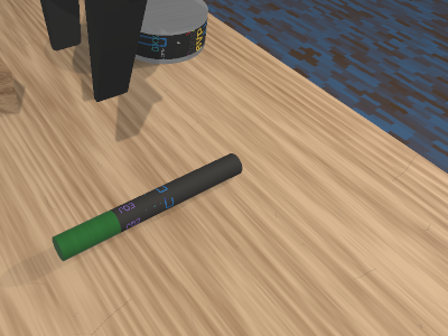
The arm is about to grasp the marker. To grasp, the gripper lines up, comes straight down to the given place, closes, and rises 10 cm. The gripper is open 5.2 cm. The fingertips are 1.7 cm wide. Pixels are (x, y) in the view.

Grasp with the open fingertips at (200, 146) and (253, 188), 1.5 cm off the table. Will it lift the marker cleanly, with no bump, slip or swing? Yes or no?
No
